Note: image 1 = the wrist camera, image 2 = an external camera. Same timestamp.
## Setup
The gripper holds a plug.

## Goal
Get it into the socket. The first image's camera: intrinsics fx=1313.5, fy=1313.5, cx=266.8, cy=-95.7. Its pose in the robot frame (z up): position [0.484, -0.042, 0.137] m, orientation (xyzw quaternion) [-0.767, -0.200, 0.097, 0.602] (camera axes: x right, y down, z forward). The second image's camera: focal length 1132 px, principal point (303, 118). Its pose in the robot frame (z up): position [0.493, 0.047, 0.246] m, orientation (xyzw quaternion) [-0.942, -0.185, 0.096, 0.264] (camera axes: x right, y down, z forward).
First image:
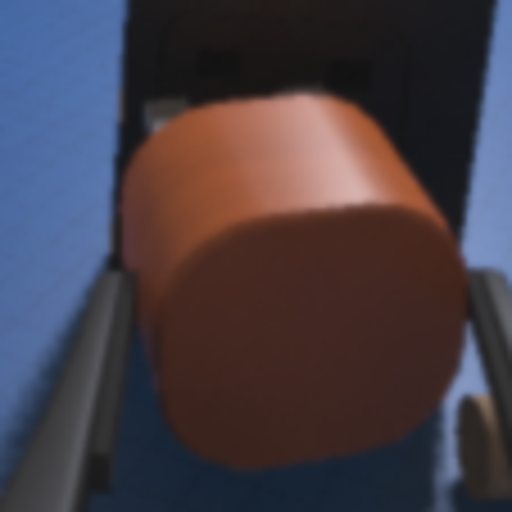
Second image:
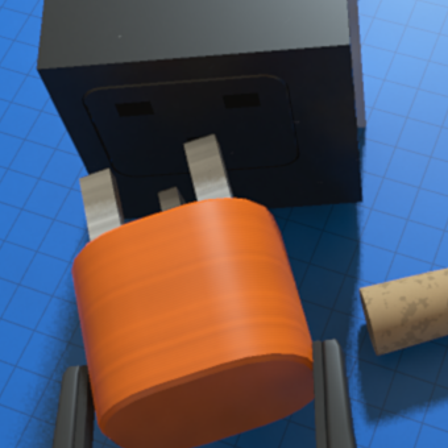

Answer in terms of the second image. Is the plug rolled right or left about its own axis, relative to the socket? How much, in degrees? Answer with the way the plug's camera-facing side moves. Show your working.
Across its tip, its midline runs from (97, 201) to (226, 159)
Matched to the socket, that would run from (95, 199) to (228, 162)
So it's rolled about 5° left
Answer: Left, 5 degrees
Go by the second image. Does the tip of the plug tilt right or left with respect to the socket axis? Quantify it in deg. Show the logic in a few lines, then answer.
Tip at (162, 180)
50 mm back along its center line: (214, 407)
If it were straight, that would be at (154, 417)
The difference has a component of 60.2 px right
At about 5.46 px/mm, that's 60.2 / 5.46 = 11.0 mm
Its rear end leans asin(11.0 / 50) = 13° that way, so its tip points left
Answer: Left, 13 degrees
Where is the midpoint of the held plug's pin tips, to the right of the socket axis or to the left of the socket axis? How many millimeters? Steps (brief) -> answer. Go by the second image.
Tip at (162, 180), socket at (195, 129)
Gap along the axis ≈ 10.6 mm
Pushed straight in, it lands at (163, 137)
Its miss has a component of 31.9 px left
Scale that way ≈ 4.75 px/mm
Offset = 31.9 / 4.75 = 6.7 mm
Answer: Left, 6.7 mm
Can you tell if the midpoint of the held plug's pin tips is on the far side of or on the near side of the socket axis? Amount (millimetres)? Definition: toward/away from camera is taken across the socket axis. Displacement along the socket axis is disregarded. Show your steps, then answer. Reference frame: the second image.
The second image: tip at (162, 180), socket at (195, 129)
The first image: tip at (233, 157), socket at (278, 121)
Let g be the gap along the axis, d the offset away from the second image's camera, and s the offset to the right in the second image
s ≈ -6.7 mm
In the second image it looks 10.8 mm out along the axis: 0.85 g + 0.53 d + 0.01 s = 10.8
In the first image it looks 5.4 mm out along the axis: 0.41 g + 0.86 d + 0.29 s = 5.4
Solving: g = 10.6 mm, d = 3.5 mm
Answer: Far side, 3.5 mm
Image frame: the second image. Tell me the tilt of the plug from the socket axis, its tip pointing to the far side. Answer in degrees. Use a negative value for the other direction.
2
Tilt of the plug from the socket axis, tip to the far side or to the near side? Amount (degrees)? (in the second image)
Far side, 2 degrees
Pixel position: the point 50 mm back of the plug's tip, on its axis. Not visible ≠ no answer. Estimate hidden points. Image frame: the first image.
(316, 340)
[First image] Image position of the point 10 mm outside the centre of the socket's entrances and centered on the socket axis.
(279, 147)
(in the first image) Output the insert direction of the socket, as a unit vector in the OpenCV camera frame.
[-0.01, -0.26, 0.97]
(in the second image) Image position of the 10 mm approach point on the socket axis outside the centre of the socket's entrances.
(195, 170)
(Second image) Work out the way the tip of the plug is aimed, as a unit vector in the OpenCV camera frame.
[-0.26, -0.81, 0.53]
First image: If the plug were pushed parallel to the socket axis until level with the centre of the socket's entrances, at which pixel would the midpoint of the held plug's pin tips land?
(234, 129)
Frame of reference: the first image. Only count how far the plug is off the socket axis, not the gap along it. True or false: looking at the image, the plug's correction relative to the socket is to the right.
True
